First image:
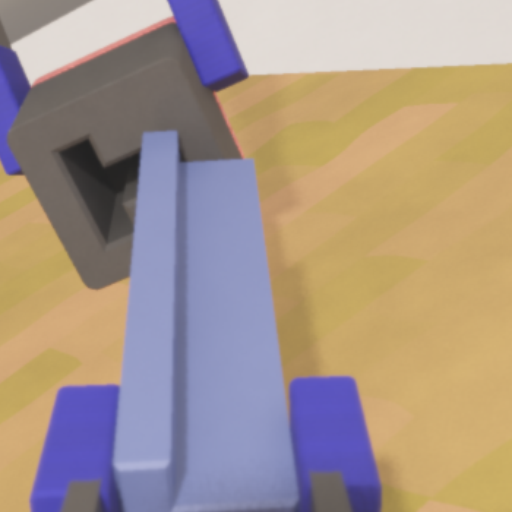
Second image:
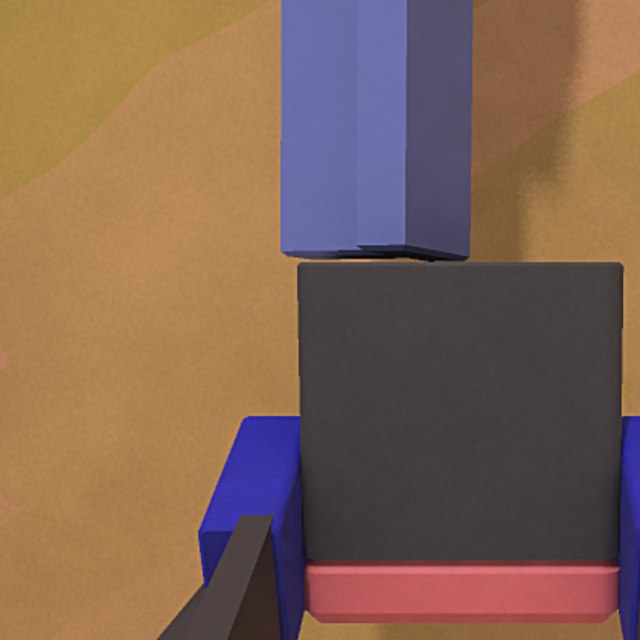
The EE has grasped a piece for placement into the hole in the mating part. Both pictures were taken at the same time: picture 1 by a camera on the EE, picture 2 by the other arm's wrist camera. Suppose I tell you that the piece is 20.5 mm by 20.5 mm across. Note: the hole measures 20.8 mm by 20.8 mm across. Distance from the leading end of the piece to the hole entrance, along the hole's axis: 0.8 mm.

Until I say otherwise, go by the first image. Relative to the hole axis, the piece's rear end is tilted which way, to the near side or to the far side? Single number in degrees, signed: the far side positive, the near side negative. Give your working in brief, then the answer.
If it were straight, the piece would be seen about 18° from end-on
It's seen about 21° from end-on
Its rear end leans 21 - 18 = 3° to the far side, so its leading end points to the near side
=> 3
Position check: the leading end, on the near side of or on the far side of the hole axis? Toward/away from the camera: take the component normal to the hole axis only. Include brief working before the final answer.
The first image: leading end at (201, 179), hole at (130, 179)
The second image: leading end at (366, 257), hole at (463, 263)
Let g be the gap along the axis, d the offset away from the first image's camera, and s the offset to the right in the first image
s ≈ 13.6 mm
In the first image it looks -2.6 mm out along the axis: 0.32 g + 0.94 d - 0.09 s = -2.6
In the second image it looks 0.8 mm out along the axis: 1.0 g - 0.01 d = 0.8
Solving: g = 0.8 mm, d = -1.7 mm
=> Near side
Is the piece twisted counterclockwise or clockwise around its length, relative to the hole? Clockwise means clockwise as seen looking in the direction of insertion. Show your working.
Across its leading end, its midline runs from (151, 182) to (250, 176)
Matched to the hole, that would run from (156, 199) to (246, 159)
So it's rolled about 21° clockwise
=> Clockwise
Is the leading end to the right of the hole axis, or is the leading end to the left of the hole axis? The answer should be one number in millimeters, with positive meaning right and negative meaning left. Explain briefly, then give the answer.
Leading end at (201, 179), hole at (130, 179)
Gap along the axis ≈ 0.8 mm
Pushed straight in, it lands at (201, 178)
Its miss has a component of 70.4 px right
Scale that way ≈ 5.17 px/mm
Offset = 70.4 / 5.17 = 13.6 mm
=> 13.6
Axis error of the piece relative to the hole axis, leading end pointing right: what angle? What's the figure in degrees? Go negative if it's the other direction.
-1
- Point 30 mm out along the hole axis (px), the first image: (120, 234)
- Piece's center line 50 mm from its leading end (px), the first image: (204, 297)
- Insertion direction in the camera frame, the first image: [-0.02, -0.46, 0.89]
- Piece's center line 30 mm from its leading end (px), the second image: (367, 18)
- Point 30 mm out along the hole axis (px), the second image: (462, 13)
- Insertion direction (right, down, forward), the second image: [0.00, 0.99, 0.13]
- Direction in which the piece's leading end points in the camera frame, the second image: [-0.01, 1.00, 0.07]
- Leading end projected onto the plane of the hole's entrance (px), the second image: (366, 263)
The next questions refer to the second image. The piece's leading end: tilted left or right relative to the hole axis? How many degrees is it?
Left, 1 degree
